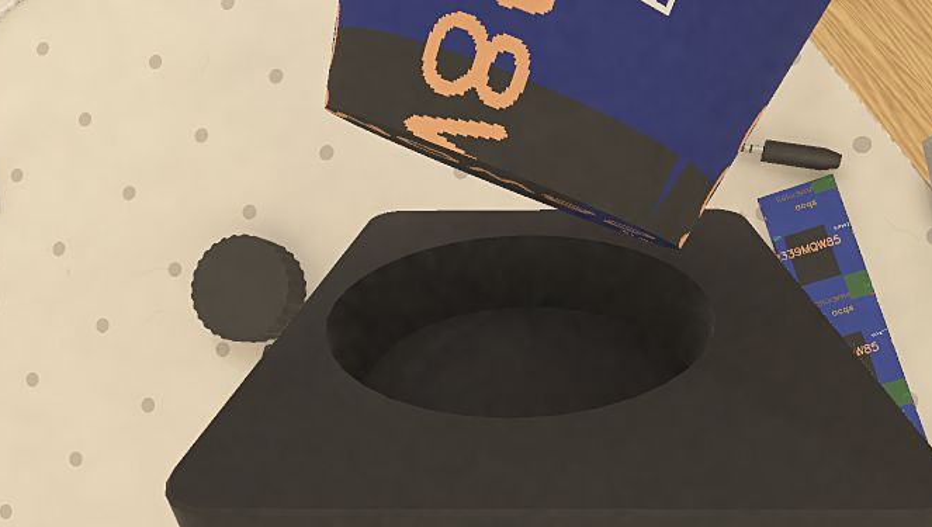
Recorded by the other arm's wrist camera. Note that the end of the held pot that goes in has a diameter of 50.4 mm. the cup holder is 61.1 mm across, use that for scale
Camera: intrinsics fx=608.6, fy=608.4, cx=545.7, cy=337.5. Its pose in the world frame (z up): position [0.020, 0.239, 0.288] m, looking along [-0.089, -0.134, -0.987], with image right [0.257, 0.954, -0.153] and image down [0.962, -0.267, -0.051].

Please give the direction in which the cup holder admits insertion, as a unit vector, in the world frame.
[0.79, -0.29, -0.54]
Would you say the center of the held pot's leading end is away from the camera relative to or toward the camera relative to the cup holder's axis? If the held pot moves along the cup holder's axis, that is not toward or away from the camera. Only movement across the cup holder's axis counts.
toward
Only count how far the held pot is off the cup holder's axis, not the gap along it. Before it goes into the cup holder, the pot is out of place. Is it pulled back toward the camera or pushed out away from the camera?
Pulled back
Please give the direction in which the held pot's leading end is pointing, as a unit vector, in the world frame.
[0.78, -0.61, -0.16]
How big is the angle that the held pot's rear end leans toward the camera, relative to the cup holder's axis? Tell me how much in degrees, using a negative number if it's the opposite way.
-19
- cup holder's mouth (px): (521, 302)
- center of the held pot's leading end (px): (509, 183)
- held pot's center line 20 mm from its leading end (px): (561, 40)
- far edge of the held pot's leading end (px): (493, 184)
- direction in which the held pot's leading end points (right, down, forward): [-0.36, 0.92, 0.17]
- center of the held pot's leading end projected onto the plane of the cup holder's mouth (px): (514, 315)
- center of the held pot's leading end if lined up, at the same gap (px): (517, 175)
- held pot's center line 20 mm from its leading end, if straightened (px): (502, 22)
